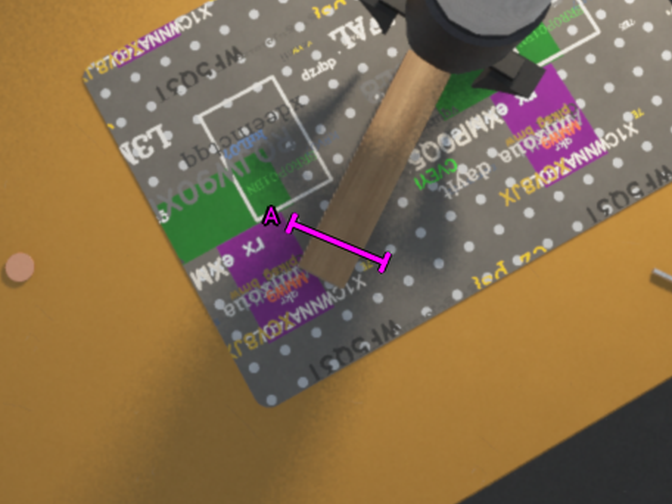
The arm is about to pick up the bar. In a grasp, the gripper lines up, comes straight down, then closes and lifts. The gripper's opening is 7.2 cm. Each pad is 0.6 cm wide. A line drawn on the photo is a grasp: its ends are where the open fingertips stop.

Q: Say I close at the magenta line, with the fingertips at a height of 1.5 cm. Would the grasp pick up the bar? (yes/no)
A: yes
